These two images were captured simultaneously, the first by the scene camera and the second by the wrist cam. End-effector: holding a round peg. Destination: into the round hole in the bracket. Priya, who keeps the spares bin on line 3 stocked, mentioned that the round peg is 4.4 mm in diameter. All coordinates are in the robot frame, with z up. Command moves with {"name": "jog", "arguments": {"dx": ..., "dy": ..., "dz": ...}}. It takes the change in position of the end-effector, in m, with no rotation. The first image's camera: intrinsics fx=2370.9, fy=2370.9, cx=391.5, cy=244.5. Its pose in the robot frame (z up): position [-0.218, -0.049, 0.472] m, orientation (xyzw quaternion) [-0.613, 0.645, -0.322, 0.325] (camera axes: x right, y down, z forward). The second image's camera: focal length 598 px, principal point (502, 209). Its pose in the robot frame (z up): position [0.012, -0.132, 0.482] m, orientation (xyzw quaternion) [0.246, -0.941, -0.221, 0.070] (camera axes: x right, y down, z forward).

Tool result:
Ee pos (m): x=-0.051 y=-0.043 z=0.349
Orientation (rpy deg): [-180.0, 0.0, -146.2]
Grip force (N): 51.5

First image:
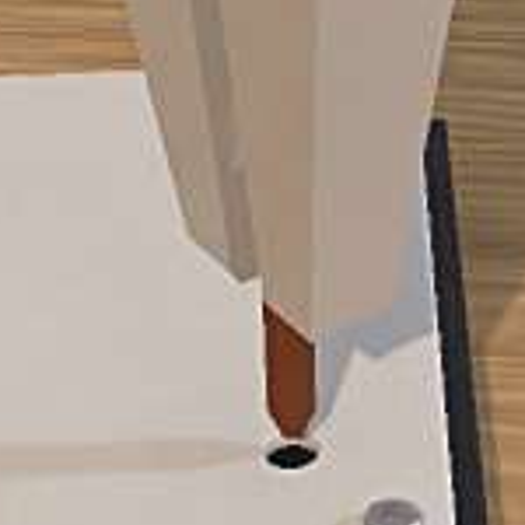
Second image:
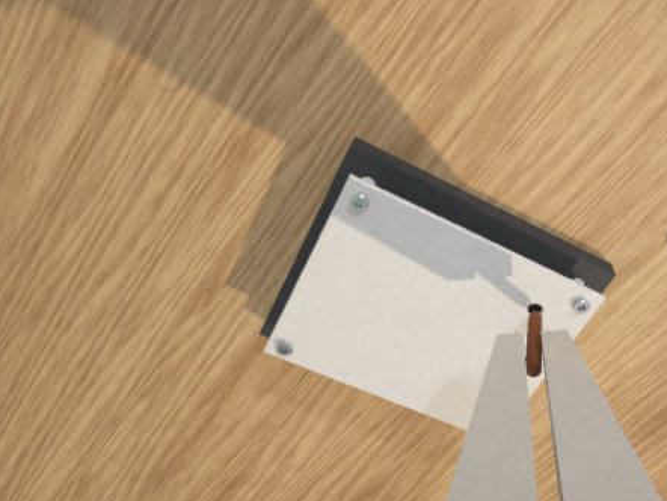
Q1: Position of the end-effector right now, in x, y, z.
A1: x=-0.051 y=-0.043 z=0.349

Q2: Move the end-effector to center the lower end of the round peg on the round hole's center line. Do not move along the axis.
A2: {"name": "jog", "arguments": {"dx": 0.000, "dy": 0.000, "dz": 0.000}}
